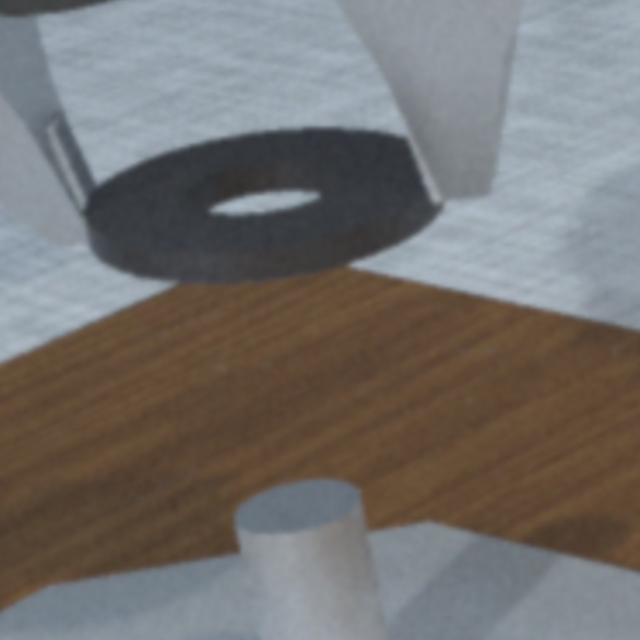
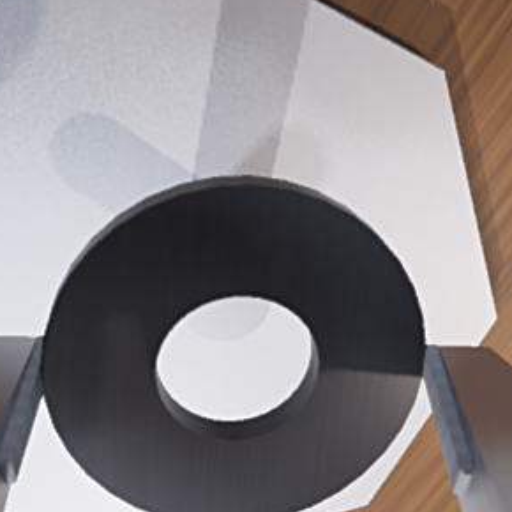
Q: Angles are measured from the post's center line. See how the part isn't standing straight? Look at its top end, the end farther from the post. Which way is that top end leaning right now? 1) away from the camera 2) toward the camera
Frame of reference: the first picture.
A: 2

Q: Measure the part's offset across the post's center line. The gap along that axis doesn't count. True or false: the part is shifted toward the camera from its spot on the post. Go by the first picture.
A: False

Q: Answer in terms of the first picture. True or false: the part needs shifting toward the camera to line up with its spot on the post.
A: True

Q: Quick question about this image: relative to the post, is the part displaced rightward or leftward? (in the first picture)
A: It's displaced rightward.

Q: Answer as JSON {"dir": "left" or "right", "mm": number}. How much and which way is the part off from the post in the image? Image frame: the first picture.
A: {"dir": "right", "mm": 4.0}

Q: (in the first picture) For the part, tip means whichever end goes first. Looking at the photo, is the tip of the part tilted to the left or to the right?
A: To the left.
